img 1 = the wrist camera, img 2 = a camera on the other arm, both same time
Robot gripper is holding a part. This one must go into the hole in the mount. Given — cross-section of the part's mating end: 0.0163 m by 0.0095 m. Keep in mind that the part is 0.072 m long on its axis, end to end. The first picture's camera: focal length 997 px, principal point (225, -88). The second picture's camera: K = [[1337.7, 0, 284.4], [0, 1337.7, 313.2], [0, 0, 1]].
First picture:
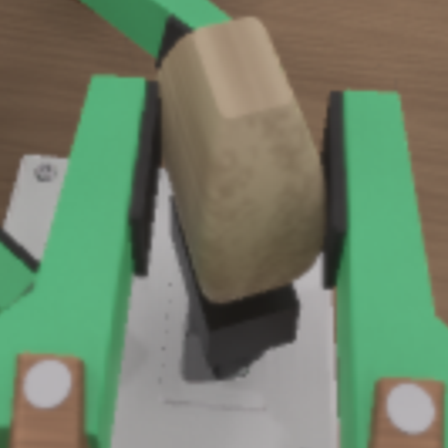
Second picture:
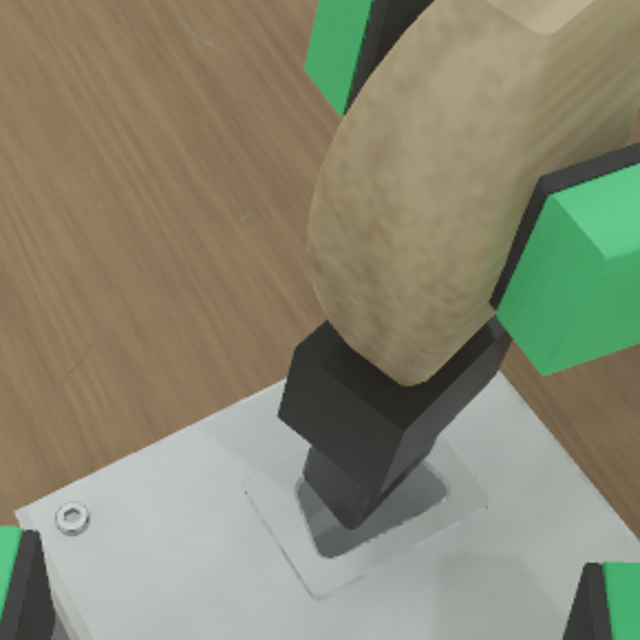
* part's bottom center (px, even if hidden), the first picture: (228, 327)
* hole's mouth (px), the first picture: (217, 334)
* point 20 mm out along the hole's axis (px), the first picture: (228, 261)
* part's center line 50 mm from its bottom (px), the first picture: (236, 165)
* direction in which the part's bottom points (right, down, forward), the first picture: [-0.02, 0.72, 0.70]
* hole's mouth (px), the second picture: (366, 492)
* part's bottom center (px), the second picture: (362, 467)
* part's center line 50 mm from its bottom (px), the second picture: (473, 171)
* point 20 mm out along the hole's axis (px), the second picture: (371, 399)
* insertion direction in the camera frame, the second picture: [0.02, 0.60, 0.80]
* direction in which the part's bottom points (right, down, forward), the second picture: [-0.15, 0.61, 0.78]
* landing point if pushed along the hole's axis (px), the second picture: (361, 479)
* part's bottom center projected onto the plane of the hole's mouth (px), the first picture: (227, 337)
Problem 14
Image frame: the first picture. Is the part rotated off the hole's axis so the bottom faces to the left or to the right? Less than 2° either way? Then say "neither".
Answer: right
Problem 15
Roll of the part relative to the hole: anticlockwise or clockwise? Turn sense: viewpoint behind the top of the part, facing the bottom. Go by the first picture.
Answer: anticlockwise
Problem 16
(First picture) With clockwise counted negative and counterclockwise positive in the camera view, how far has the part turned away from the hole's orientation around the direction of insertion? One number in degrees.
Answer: +20°
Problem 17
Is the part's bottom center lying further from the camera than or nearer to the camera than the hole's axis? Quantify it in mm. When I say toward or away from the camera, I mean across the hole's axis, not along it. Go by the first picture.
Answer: nearer, 0.3 mm
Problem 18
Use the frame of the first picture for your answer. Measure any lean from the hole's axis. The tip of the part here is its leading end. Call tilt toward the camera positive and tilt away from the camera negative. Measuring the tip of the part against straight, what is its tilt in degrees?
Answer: -10°
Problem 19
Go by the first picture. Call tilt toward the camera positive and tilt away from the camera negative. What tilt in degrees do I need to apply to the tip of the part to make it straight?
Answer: +10°
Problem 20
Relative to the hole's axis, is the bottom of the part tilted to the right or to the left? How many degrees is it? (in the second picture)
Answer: left, 10°
